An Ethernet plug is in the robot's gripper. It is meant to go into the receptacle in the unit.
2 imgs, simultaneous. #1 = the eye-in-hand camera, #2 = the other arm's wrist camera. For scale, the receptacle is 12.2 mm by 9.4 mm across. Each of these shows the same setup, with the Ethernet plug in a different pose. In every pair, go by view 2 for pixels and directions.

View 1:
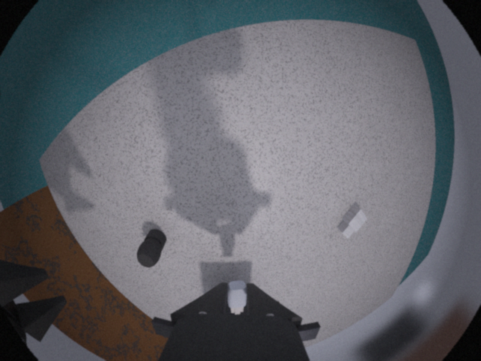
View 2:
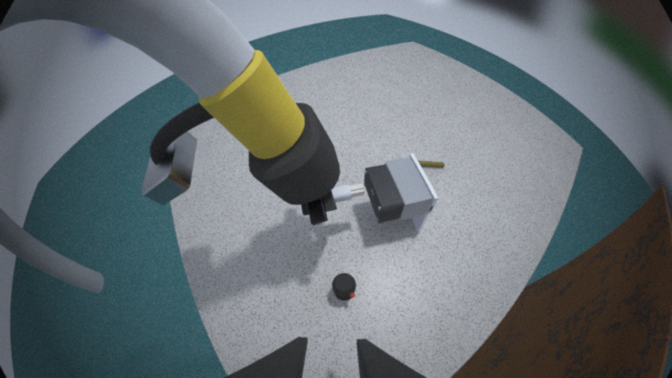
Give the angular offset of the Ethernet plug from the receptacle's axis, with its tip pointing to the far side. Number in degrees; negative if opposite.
0
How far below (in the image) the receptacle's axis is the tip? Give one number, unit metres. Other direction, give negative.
-0.005
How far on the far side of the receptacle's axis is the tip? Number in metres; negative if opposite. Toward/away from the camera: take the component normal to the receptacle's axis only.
-0.003
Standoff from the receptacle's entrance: 0.011 m

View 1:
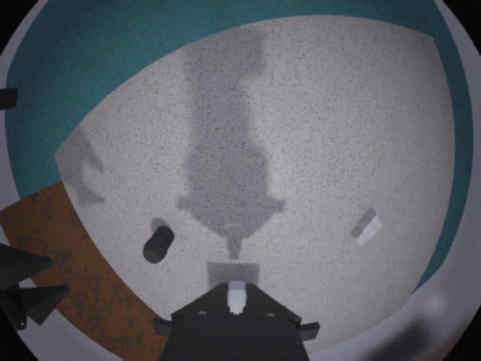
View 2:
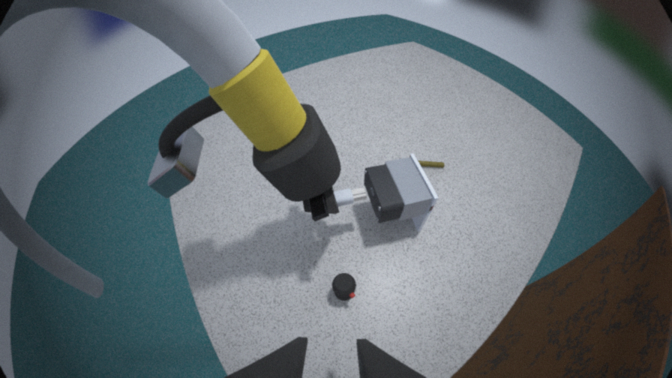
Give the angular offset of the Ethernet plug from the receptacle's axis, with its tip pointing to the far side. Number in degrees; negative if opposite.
0
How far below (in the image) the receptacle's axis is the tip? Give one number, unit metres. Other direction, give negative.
0.000
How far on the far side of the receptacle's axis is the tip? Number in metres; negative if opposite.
0.000
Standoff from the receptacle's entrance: 0.009 m

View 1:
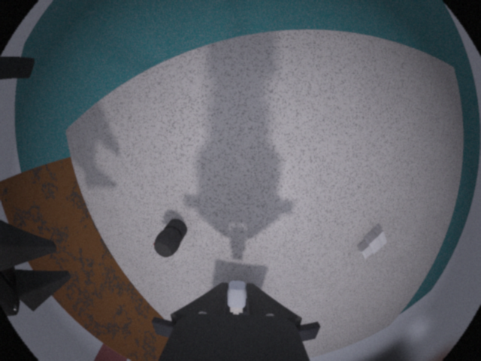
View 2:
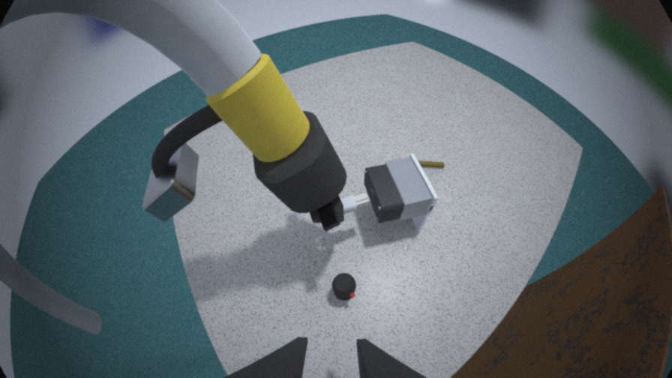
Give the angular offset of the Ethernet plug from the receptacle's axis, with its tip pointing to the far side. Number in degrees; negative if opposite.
4
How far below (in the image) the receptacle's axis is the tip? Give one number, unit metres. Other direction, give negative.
0.006
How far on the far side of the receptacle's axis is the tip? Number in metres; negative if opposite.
-0.004
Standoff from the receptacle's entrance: 0.008 m

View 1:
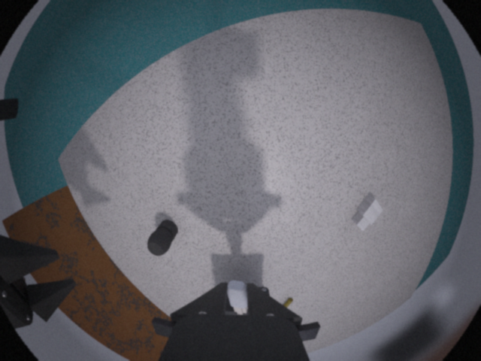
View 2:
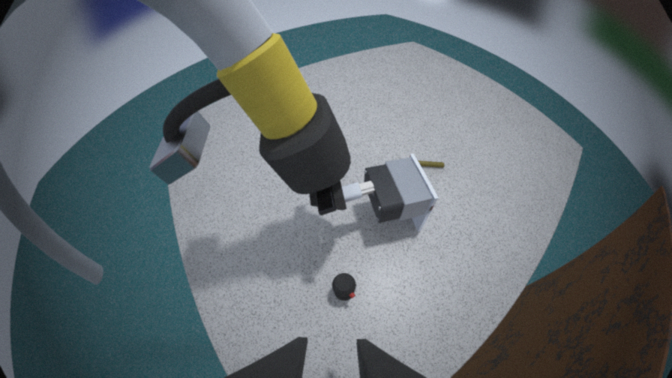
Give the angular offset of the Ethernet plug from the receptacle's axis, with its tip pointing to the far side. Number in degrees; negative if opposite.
2
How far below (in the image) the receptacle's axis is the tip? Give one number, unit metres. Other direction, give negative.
-0.005
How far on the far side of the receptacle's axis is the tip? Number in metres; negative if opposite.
-0.008
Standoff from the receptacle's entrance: 0.001 m

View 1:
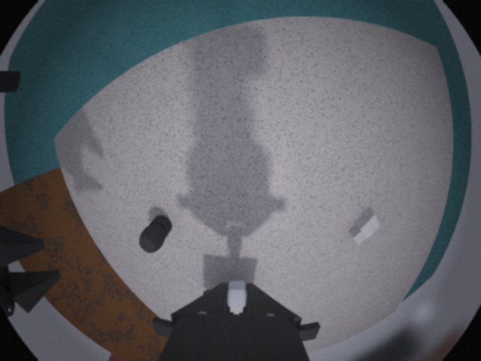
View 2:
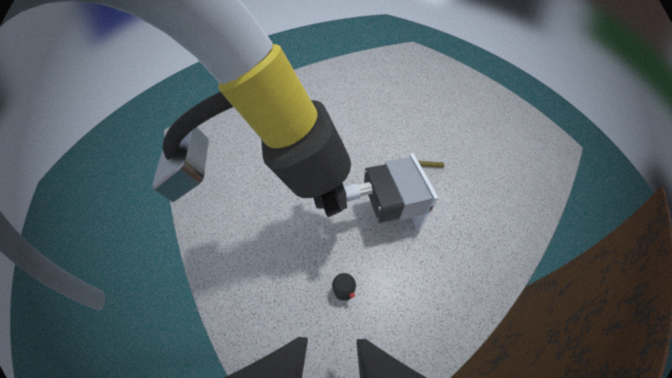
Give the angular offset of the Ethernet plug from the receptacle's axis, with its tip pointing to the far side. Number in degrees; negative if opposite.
2
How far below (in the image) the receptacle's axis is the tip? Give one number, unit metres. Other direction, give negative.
-0.005
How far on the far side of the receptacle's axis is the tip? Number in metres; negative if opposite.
0.000
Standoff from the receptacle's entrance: 0.000 m

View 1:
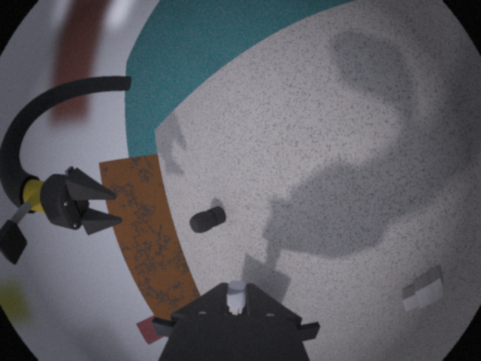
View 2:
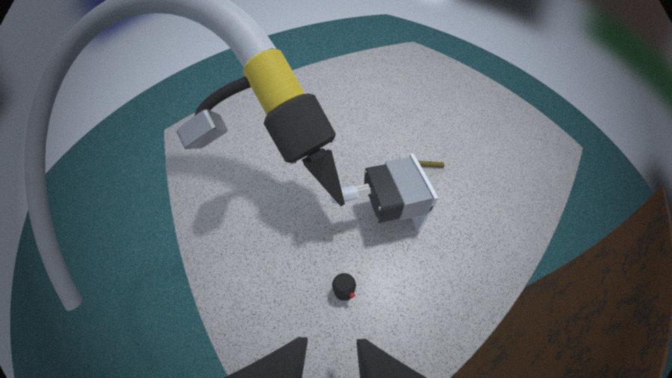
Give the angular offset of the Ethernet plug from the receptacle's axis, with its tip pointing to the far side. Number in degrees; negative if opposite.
1
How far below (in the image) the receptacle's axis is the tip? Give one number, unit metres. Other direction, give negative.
-0.004
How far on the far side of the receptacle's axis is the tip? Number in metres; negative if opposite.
0.000
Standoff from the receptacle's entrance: 0.003 m
